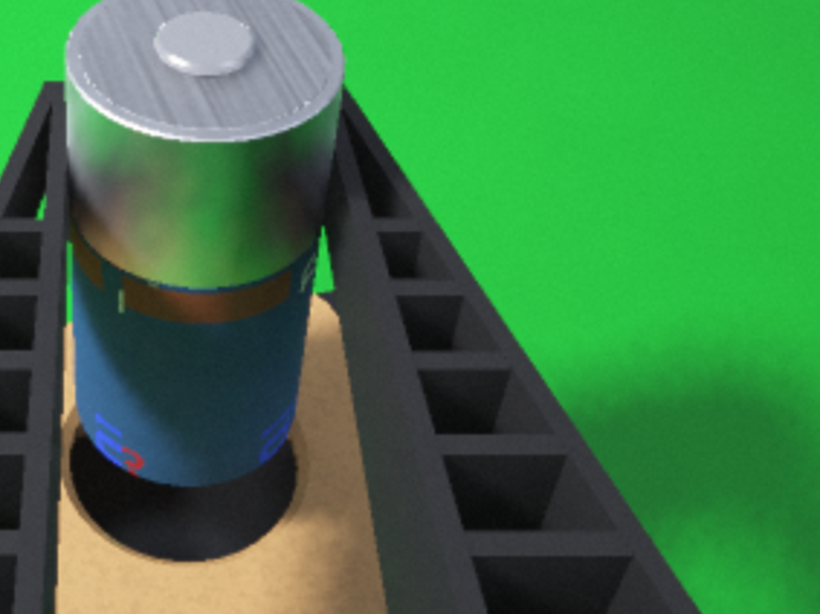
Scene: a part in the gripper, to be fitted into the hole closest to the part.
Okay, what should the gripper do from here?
It's lined up and straight, so guide it straight in.
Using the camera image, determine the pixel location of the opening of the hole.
[183, 452]
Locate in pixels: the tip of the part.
[184, 393]
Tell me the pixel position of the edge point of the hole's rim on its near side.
[177, 555]
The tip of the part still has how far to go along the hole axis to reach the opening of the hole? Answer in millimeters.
10.5 mm
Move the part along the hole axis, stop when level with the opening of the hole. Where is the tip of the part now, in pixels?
[181, 447]
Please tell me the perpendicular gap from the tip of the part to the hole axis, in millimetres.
0.7
